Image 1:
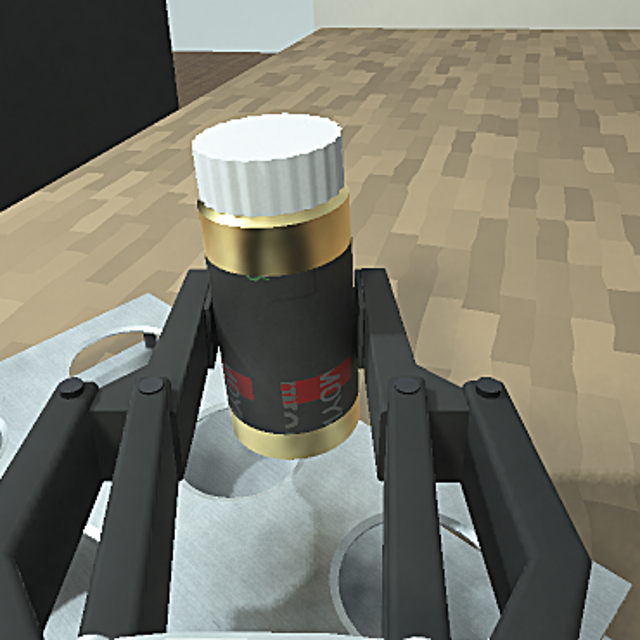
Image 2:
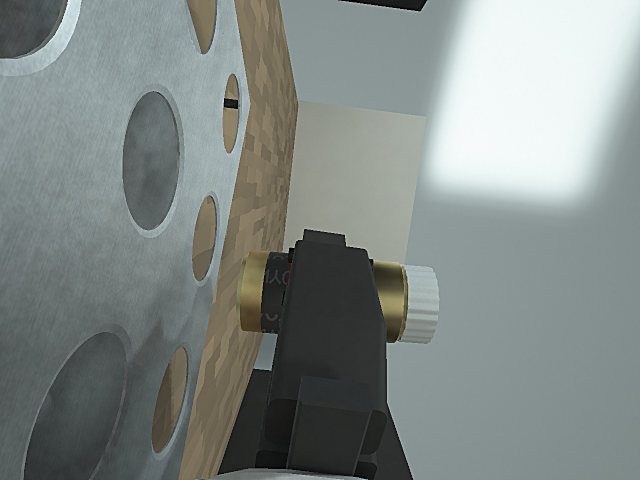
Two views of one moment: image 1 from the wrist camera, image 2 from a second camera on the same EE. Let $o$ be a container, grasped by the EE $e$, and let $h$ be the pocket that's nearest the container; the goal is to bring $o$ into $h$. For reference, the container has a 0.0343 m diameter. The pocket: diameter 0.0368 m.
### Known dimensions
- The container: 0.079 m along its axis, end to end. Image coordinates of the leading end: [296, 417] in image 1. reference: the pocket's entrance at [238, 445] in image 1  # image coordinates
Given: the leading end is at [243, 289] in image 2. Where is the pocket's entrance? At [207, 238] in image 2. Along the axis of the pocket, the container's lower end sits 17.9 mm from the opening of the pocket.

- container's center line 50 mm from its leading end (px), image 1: [278, 251]
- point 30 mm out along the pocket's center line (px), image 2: [277, 246]
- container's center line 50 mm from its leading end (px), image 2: [360, 299]
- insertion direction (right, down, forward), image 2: [-0.99, -0.12, -0.03]
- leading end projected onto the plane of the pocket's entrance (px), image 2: [201, 284]
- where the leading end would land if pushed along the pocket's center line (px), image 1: [299, 467]
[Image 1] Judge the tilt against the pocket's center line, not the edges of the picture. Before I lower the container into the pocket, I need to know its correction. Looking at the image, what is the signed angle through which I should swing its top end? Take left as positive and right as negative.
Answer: -2°
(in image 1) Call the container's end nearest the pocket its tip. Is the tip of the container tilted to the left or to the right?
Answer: The tip is tilted to the right.
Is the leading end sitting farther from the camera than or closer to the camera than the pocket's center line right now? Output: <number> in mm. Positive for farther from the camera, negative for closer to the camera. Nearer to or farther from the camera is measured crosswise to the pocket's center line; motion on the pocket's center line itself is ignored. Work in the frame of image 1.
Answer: -10.8
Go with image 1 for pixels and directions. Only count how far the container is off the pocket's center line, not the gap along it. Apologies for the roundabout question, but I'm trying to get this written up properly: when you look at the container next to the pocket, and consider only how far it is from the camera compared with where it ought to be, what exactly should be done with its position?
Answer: Move it farther from the camera
